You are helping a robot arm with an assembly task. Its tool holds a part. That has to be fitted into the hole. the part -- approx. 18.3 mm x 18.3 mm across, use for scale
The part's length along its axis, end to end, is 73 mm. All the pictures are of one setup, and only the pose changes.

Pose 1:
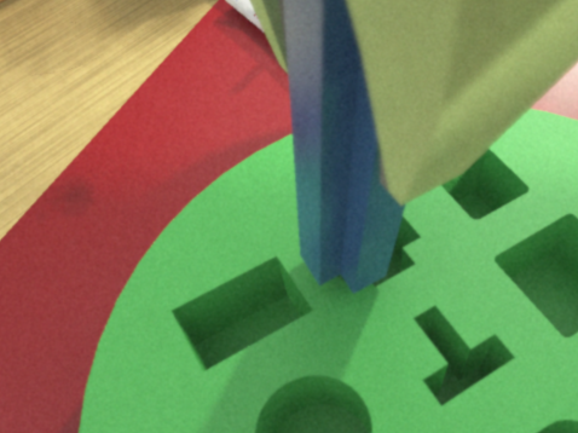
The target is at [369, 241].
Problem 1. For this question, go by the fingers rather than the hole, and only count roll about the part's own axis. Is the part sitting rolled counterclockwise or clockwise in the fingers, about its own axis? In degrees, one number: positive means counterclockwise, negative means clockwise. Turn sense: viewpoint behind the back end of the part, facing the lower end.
0
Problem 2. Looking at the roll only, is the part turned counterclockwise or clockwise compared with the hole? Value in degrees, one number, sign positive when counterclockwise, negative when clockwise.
0

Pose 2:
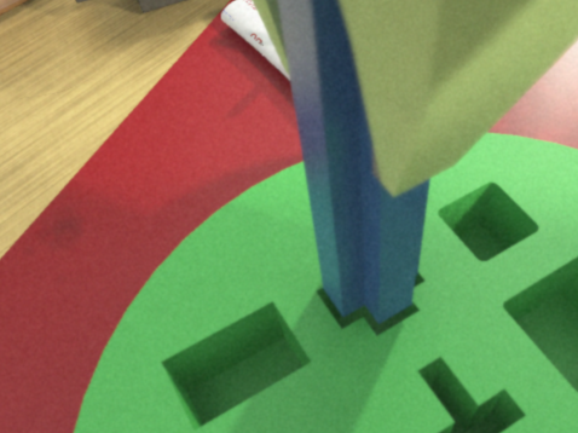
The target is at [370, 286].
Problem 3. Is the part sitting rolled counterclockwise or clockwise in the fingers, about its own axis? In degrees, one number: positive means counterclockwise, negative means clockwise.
0
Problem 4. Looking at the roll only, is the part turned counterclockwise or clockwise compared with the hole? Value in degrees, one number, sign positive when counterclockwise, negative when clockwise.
0

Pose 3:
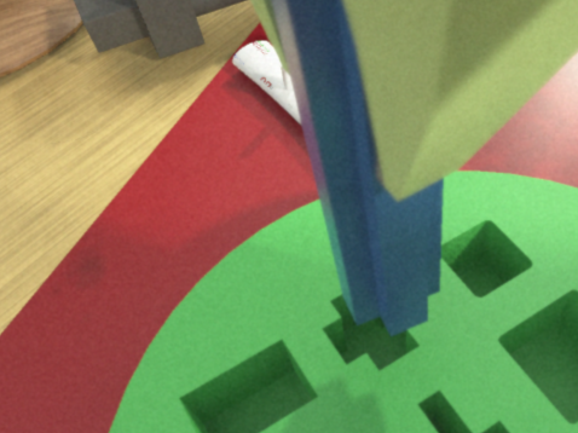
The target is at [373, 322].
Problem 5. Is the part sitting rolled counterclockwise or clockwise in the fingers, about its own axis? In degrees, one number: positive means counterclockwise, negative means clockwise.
-10
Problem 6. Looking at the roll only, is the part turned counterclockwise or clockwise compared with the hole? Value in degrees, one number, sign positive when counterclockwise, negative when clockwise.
-10

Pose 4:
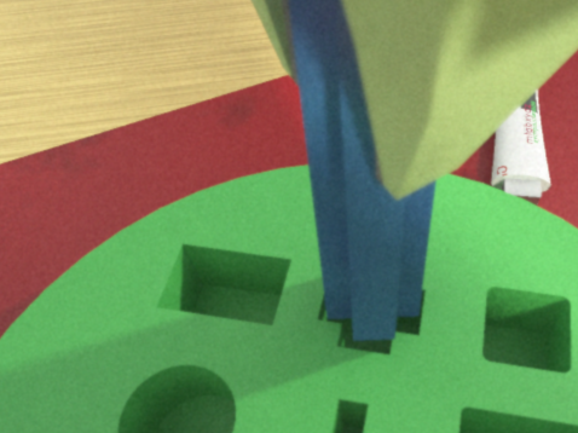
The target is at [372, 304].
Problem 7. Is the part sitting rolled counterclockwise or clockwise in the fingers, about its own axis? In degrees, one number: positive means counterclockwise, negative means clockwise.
-31
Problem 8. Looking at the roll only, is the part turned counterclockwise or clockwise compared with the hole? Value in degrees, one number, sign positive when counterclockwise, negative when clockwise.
12

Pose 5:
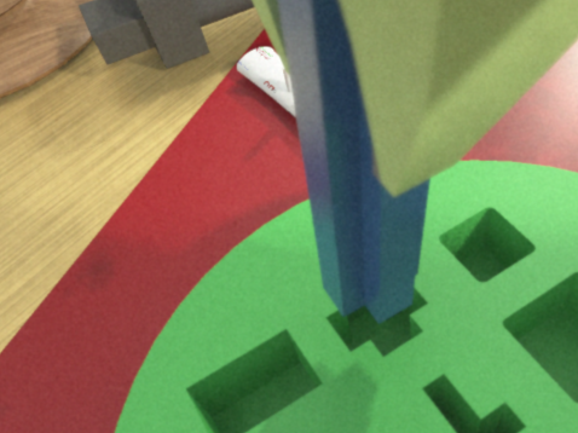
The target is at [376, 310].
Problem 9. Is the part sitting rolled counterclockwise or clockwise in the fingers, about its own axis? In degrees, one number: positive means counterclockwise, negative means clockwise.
0
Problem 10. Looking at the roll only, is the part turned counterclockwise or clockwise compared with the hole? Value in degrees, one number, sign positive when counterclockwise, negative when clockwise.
-1

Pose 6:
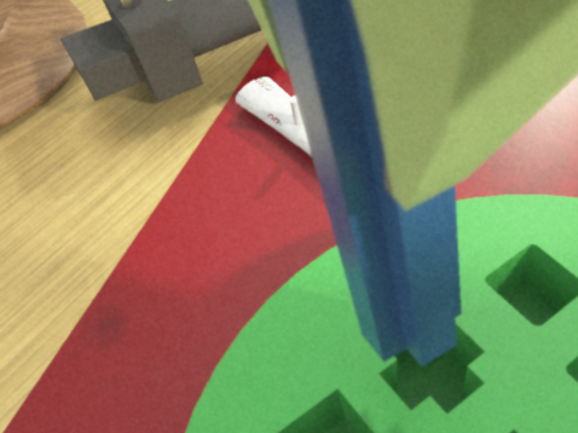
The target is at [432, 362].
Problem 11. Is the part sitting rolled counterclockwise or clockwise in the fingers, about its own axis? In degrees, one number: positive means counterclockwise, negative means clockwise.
0
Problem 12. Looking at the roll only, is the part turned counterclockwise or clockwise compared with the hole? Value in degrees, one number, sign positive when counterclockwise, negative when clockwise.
-5

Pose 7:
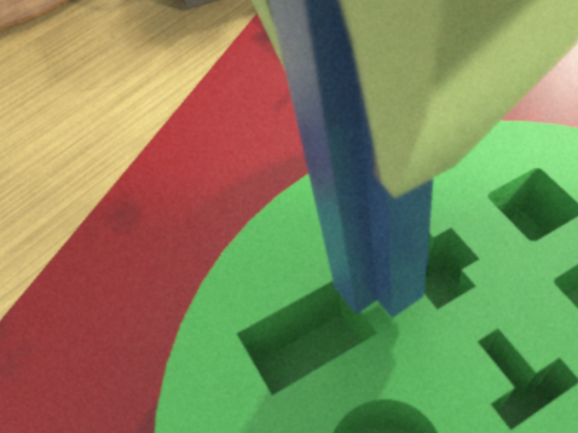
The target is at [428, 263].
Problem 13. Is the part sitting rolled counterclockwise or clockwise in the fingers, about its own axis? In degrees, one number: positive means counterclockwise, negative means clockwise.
4
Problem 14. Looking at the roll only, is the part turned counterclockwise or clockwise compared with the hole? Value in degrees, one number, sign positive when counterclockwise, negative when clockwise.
4

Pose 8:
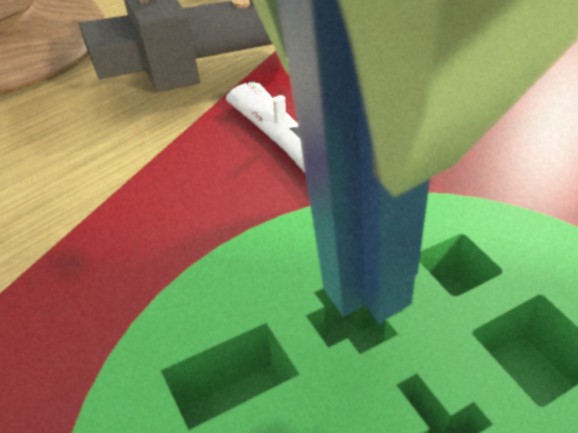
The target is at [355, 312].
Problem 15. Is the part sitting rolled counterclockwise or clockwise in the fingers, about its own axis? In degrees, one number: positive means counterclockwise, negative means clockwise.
0
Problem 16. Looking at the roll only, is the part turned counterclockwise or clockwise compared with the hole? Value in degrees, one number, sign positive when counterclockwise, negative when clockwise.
0
